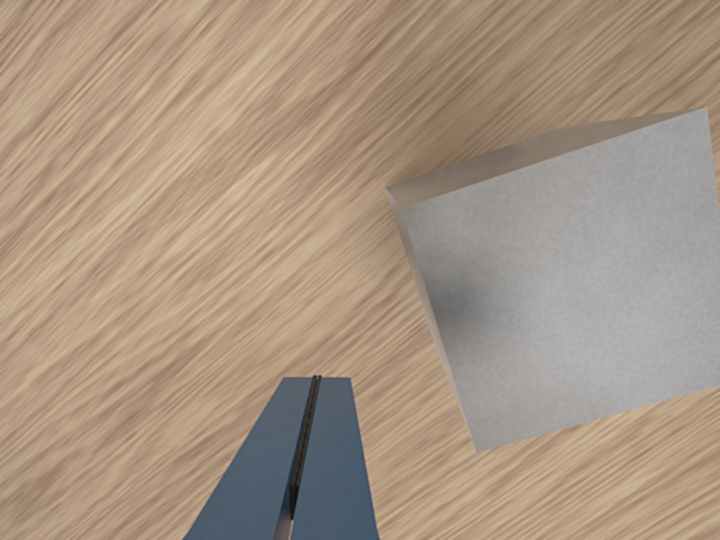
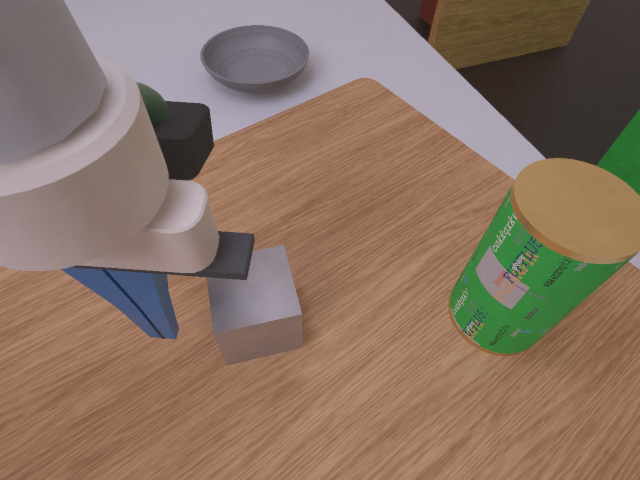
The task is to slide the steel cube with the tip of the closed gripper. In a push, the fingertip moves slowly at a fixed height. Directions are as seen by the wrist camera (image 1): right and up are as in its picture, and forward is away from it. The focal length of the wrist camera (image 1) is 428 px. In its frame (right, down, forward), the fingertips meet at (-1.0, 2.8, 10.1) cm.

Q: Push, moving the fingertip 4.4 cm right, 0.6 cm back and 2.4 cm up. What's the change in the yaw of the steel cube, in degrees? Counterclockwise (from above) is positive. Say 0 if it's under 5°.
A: 0

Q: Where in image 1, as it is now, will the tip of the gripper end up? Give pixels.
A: (512, 286)

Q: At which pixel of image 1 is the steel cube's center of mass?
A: (526, 263)

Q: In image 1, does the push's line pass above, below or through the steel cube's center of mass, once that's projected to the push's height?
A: Through it

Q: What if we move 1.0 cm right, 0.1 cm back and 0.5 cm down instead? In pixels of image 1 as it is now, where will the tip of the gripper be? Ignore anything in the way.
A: (360, 411)

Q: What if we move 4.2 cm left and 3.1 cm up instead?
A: (141, 254)

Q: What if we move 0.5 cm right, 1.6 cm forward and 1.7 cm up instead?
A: (342, 308)

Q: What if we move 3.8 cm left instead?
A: (155, 387)
